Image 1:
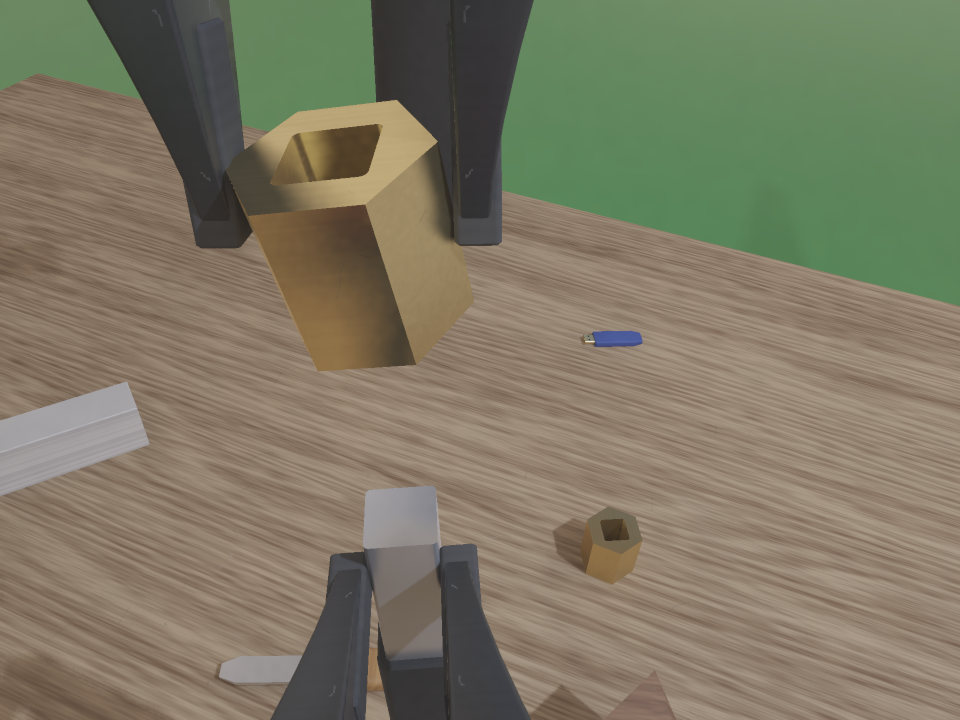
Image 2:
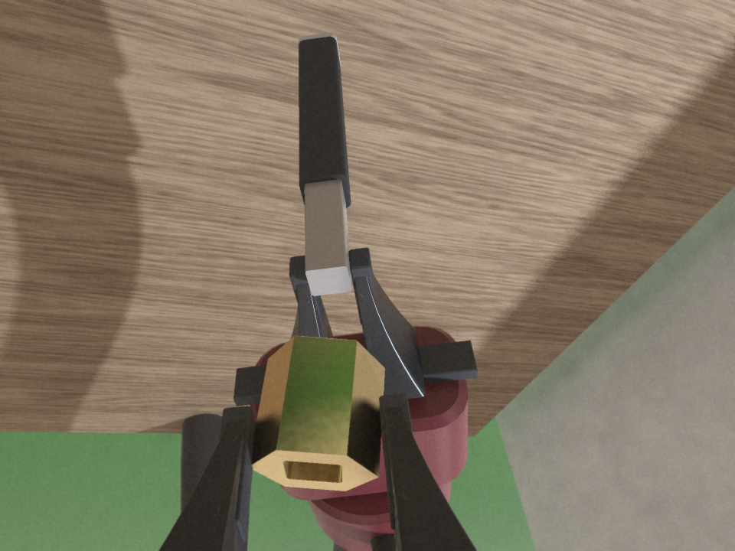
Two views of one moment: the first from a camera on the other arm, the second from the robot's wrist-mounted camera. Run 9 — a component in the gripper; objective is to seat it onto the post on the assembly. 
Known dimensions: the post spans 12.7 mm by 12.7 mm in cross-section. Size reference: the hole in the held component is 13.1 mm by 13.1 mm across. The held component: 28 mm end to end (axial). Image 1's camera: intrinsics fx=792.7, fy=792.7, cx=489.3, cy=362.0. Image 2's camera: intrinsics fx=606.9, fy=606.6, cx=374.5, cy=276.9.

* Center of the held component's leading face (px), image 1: (381,310)
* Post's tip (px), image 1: (400,516)
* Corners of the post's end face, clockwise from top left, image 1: (365,490), (435,485), (437,543), (362,549)
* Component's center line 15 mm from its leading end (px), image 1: (354,232)
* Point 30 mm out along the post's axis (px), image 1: (382,393)
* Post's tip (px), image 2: (329,281)
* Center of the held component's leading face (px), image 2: (326,362)
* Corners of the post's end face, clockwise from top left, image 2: (304,271), (346,265), (352,291), (312,296)
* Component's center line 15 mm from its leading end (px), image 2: (319,418)
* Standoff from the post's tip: 36.0 mm
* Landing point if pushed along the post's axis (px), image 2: (322,255)
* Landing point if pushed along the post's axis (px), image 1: (401,462)
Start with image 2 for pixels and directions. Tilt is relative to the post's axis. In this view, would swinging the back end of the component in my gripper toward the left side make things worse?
Yes
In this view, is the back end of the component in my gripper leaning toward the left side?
Yes
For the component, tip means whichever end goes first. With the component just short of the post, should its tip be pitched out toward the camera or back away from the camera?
Back away from the camera
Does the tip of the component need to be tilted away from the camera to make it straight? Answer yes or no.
yes
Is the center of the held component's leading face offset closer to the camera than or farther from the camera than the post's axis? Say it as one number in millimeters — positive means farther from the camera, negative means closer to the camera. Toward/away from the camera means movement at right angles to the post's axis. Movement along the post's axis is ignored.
-12.3
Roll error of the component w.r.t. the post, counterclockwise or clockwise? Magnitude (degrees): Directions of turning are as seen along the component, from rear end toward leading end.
8 degrees clockwise
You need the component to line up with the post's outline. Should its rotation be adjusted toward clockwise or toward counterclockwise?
It should be adjusted toward counterclockwise.
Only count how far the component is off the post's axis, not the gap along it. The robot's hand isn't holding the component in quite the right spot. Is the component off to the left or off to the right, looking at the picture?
It's off to the left.
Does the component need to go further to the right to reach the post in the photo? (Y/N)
Y
